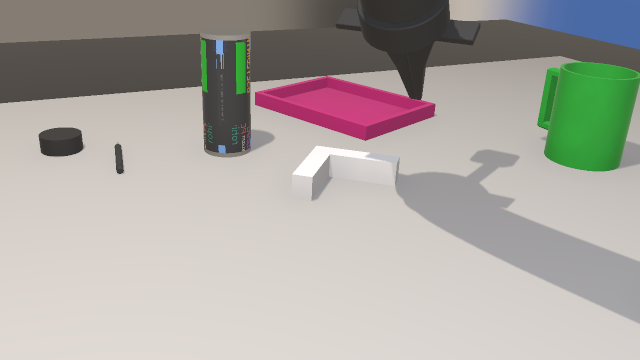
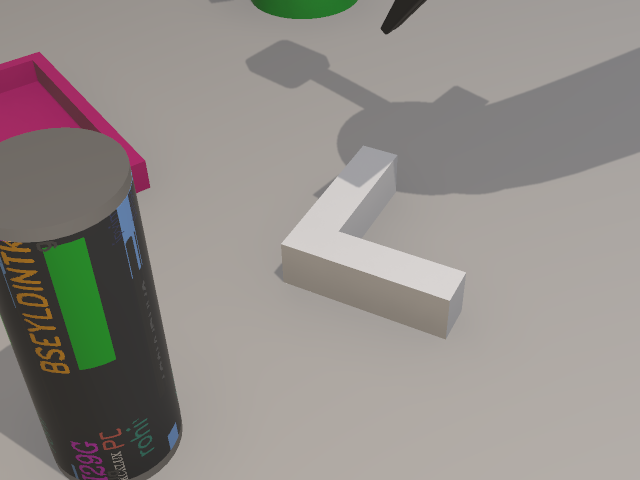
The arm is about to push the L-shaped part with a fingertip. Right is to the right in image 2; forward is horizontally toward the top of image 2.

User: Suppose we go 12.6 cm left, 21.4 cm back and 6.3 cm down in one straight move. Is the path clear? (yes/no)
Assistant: no
